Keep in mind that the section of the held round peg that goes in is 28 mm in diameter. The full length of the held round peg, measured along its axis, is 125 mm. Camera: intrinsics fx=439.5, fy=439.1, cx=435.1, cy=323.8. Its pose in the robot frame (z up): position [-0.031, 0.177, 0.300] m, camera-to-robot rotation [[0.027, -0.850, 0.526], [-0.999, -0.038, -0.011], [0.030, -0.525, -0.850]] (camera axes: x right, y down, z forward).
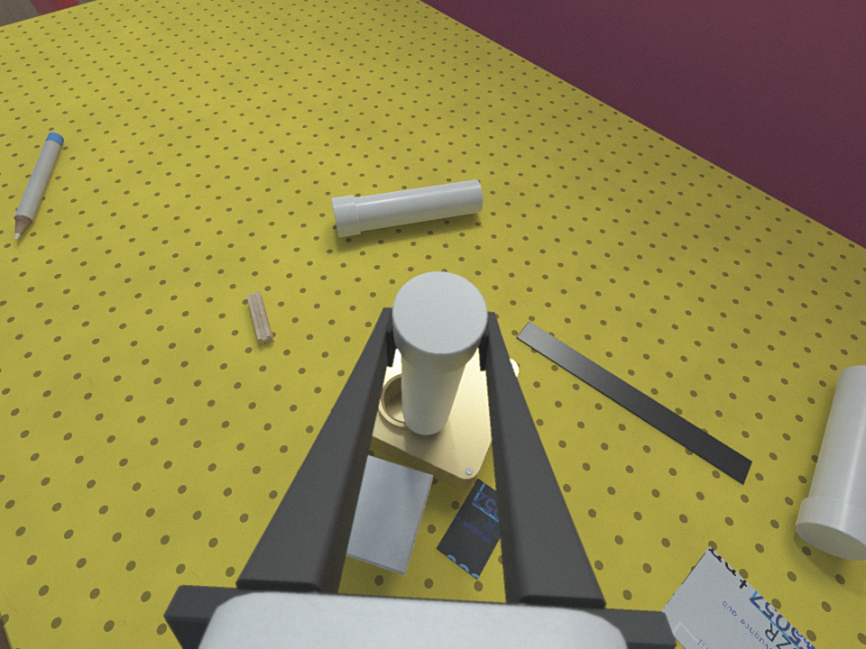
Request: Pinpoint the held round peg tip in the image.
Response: (426, 411)
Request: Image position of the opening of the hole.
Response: (408, 396)
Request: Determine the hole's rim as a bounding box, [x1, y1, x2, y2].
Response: [383, 374, 432, 420]
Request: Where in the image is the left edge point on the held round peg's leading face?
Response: (402, 411)
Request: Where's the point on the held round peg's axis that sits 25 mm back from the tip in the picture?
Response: (427, 398)
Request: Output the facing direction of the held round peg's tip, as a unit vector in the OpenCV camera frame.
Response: [-0.06, 0.45, 0.89]
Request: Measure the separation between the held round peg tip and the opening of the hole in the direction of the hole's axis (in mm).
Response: 1.4
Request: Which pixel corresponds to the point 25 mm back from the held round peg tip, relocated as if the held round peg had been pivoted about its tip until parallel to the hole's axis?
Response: (426, 394)
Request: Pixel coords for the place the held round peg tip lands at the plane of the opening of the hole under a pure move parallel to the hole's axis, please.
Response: (426, 412)
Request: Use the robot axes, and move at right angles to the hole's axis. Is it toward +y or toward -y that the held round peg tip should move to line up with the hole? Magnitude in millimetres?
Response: 11.2 mm +y
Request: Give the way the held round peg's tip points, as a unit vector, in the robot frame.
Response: [0.09, 0.03, -1.00]
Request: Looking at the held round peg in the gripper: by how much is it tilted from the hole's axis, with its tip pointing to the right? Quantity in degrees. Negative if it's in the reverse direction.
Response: -1
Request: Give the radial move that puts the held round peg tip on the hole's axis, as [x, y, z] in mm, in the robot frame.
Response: [9.3, 11.2, 0.0]
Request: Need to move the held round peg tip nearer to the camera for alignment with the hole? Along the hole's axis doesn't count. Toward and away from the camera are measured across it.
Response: No
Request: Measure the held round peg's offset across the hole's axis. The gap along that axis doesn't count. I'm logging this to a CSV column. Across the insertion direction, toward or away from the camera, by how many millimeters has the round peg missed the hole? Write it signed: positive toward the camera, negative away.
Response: 10.0
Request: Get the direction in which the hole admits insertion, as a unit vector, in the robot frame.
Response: [0.00, 0.00, -1.00]
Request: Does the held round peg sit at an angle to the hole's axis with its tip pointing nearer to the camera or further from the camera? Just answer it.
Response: Further
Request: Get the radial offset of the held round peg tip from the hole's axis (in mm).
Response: 14.5
